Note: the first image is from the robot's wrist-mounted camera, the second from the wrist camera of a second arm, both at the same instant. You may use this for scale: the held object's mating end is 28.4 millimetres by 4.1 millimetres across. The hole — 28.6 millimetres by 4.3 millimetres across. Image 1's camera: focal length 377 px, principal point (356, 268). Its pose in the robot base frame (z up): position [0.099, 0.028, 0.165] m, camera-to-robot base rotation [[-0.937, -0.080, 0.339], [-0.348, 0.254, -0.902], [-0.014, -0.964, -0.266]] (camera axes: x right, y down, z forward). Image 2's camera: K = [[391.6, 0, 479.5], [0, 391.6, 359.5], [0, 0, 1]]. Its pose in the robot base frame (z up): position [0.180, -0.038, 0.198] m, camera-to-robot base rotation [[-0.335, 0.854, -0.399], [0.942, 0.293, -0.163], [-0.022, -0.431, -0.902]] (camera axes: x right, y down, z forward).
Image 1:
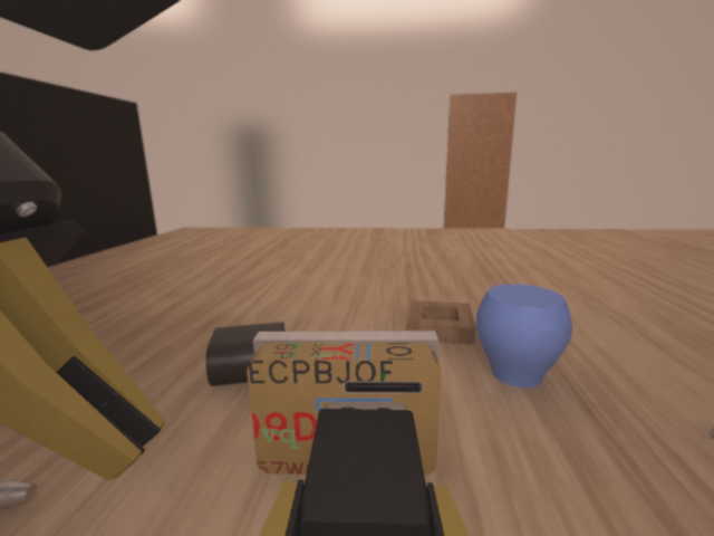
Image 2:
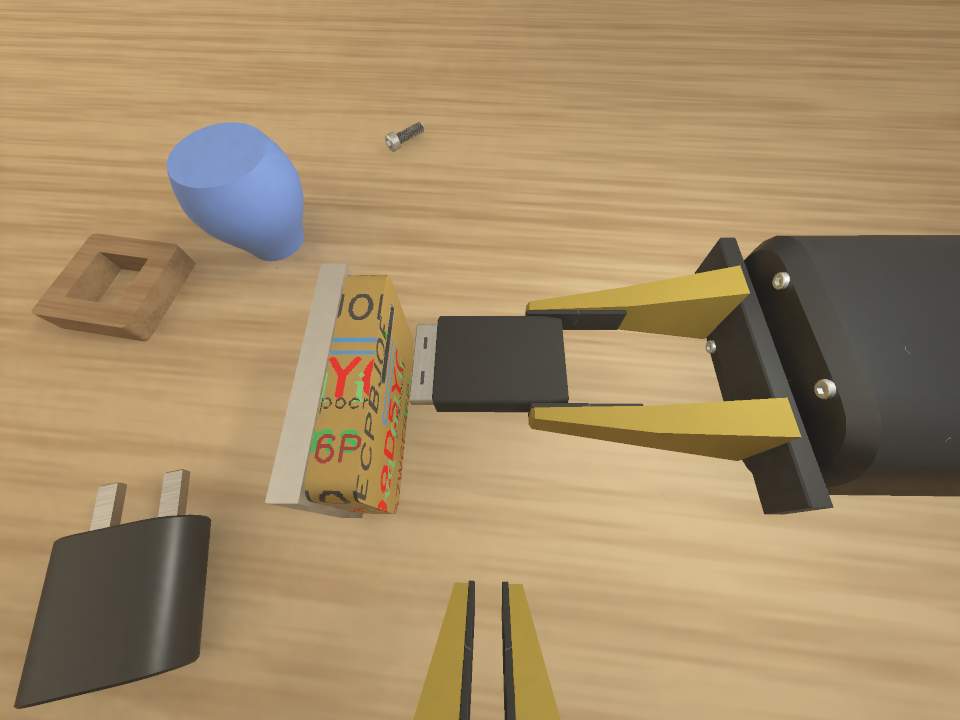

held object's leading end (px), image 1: (365, 407)
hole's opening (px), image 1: (383, 387)
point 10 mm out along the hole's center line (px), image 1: (384, 403)
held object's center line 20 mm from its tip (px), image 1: (365, 449)
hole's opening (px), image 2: (388, 342)
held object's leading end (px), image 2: (414, 362)
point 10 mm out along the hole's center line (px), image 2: (418, 342)
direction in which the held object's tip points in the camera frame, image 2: [-1.00, 0.00, 0.03]
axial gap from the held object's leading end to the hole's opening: 8.8 mm
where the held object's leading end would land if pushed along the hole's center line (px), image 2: (387, 362)
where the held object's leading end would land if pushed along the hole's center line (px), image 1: (365, 392)

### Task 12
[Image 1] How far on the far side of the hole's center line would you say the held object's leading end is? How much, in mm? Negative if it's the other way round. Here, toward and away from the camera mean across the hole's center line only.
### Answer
+2.1
